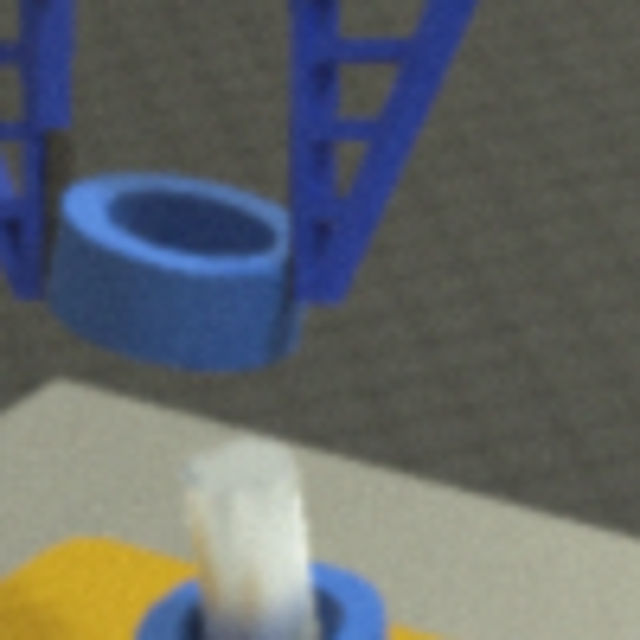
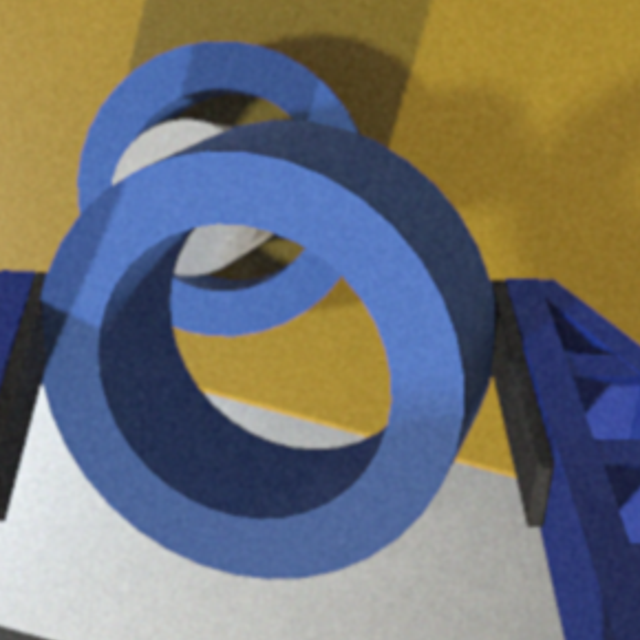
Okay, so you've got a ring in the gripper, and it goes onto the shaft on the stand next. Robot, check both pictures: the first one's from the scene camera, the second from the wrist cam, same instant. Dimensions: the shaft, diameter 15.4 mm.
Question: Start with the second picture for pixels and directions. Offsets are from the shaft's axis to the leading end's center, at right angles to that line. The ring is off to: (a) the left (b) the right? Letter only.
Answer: b
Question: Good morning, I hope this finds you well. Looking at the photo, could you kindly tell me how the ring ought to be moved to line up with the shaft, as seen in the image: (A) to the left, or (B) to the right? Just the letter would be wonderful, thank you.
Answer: A
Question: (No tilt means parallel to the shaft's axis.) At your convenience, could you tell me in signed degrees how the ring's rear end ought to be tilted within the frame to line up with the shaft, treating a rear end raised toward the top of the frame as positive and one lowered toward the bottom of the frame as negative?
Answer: +11°
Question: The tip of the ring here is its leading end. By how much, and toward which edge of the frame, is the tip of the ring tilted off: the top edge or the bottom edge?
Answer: 11° toward the top edge
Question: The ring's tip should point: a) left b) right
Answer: a
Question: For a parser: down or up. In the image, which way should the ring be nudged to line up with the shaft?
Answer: up
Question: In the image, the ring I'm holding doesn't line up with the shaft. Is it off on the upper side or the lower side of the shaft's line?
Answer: lower
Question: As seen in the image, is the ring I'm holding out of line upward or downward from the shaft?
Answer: downward
